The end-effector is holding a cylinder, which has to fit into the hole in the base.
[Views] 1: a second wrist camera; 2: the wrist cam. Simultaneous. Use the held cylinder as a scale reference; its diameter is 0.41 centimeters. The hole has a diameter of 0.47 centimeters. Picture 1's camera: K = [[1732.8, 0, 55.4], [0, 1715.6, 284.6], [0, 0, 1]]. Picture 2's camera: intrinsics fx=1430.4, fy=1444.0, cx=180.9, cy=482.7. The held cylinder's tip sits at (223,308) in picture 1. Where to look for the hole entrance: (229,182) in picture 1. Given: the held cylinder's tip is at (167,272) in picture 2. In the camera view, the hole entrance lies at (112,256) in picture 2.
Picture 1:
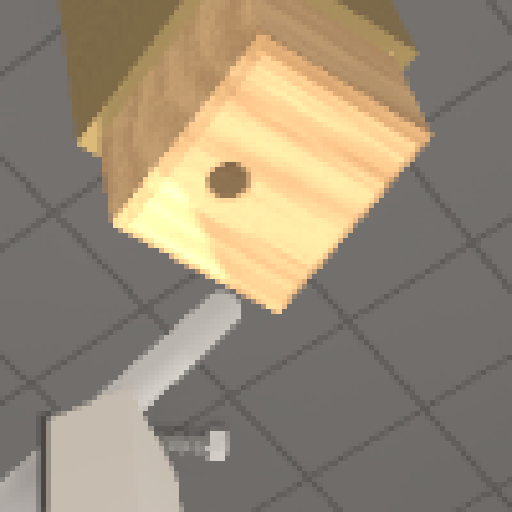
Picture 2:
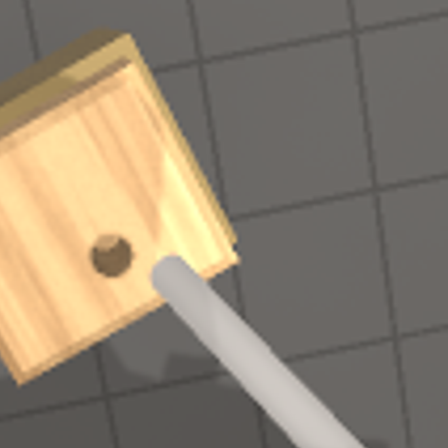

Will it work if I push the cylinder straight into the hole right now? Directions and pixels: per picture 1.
No. Swing the cylinder's back end 28 deg right and 17 deg to the far side, pivoting on its tip. Move the cylinder 0.39 cm right and 0.27 cm to the near side. Then slide it straight in.
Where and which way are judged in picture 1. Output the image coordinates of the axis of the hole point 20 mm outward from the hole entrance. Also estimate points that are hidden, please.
(254,277)
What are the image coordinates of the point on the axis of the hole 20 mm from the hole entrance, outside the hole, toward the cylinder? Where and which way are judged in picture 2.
(123,289)
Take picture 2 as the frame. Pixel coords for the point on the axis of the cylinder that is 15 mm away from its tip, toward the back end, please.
(244,355)
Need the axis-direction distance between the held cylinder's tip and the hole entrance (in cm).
2.05
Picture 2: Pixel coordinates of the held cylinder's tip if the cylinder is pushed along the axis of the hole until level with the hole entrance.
(150,241)
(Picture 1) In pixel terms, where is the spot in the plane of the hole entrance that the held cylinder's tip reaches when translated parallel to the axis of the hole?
(201,209)
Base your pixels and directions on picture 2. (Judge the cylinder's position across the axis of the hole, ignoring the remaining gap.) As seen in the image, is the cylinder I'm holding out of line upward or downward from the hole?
upward
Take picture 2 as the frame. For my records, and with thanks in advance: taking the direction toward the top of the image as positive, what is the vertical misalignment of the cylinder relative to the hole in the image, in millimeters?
+1.7 mm
